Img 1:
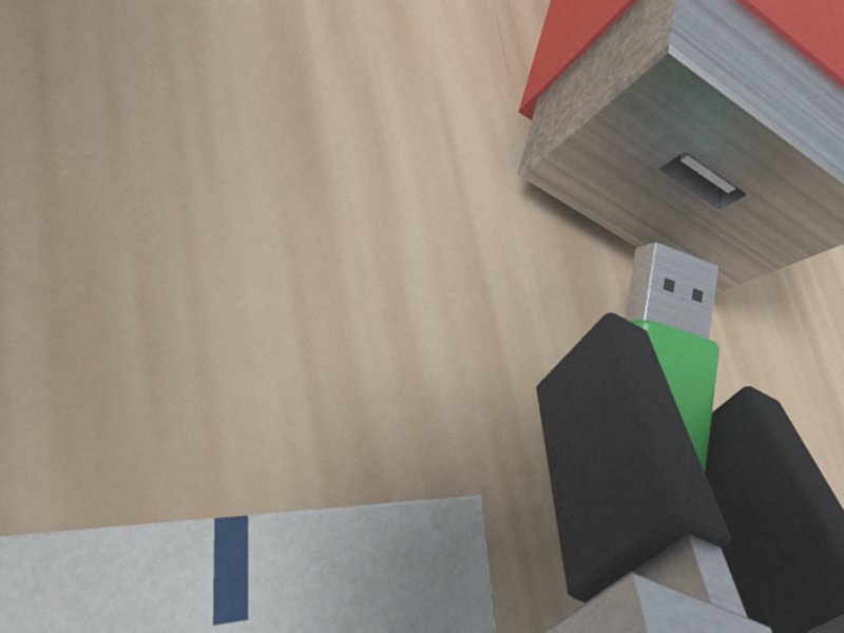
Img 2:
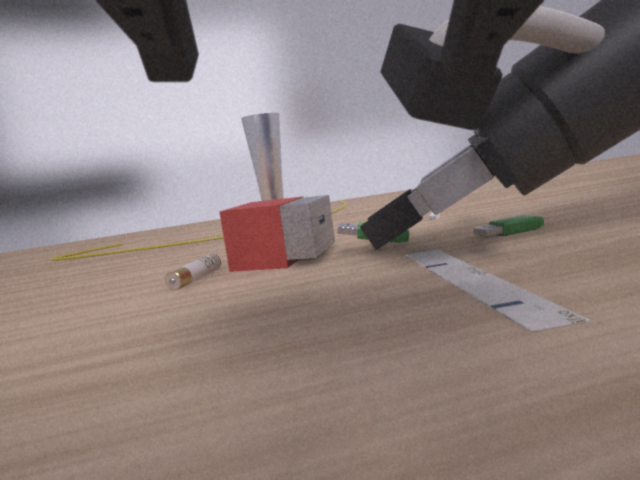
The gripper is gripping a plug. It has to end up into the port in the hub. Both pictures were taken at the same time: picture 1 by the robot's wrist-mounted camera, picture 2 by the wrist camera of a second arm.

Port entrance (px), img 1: (702, 181)
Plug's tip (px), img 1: (677, 256)
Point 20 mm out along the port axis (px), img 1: (691, 298)
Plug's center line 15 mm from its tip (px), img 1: (663, 353)
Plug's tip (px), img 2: (338, 228)
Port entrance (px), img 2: (321, 219)
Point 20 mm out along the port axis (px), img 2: (354, 216)
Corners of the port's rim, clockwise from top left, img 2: (318, 217), (324, 214), (325, 222), (319, 225)
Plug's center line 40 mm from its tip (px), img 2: (404, 234)
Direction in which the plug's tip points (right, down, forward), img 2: [-0.99, -0.10, 0.08]
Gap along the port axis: 0.86 cm
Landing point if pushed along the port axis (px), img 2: (324, 229)
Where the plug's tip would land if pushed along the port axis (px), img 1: (682, 211)
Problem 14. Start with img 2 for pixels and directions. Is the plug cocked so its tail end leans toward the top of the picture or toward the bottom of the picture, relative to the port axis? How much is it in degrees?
Down, 11 deg
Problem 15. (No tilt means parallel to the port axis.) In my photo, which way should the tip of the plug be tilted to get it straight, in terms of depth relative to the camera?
Away from the camera
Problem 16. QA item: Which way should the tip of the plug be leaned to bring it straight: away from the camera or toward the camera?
The tip should be leaned 12° away from the camera.
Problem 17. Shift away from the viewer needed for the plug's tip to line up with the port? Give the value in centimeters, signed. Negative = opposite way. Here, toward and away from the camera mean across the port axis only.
-0.38
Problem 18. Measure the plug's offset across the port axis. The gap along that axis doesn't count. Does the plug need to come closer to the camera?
Yes.
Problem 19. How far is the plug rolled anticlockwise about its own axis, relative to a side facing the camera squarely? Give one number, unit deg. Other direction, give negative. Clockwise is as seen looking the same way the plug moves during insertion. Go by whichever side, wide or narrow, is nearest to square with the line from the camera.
12
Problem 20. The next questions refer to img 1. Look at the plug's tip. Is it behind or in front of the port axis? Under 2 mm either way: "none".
Behind
